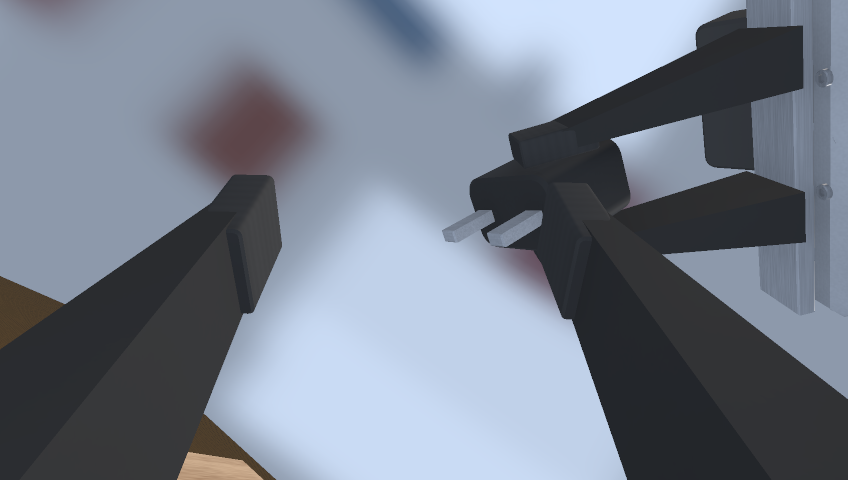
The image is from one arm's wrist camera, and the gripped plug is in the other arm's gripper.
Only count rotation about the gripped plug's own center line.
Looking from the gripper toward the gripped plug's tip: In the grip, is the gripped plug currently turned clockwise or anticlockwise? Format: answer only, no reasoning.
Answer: Clockwise
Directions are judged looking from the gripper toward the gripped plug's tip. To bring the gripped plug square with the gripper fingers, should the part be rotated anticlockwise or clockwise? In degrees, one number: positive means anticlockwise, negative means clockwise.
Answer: +5
